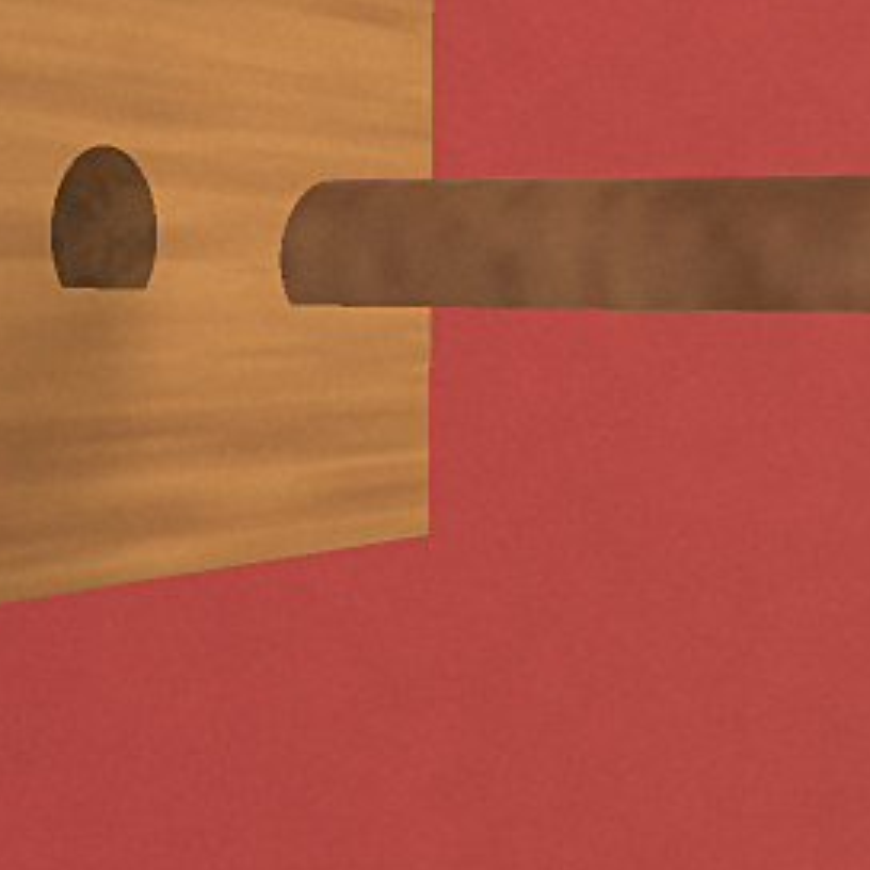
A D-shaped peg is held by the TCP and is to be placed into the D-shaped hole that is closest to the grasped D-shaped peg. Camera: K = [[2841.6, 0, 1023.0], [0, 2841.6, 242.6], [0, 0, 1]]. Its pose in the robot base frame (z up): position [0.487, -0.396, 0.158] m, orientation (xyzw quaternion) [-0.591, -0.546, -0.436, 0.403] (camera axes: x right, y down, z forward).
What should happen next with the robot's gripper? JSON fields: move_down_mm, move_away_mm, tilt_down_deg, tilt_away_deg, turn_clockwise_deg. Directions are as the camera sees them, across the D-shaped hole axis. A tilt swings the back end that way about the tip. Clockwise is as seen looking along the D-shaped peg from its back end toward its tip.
{"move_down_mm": -1.2, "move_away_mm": -0.6, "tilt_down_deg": 0, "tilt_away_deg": 8, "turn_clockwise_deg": 1}
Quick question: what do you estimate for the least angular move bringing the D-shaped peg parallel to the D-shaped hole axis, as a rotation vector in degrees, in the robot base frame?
[-8, 1, 0]
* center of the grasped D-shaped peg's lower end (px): (327, 259)
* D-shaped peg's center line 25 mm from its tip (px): (813, 260)
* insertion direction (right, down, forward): [-0.96, 0.00, 0.29]
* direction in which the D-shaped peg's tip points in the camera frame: [-0.91, 0.00, 0.42]
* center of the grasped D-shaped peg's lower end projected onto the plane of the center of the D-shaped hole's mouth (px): (113, 258)
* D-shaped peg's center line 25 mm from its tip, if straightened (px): (846, 260)
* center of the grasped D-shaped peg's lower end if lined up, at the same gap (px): (320, 233)
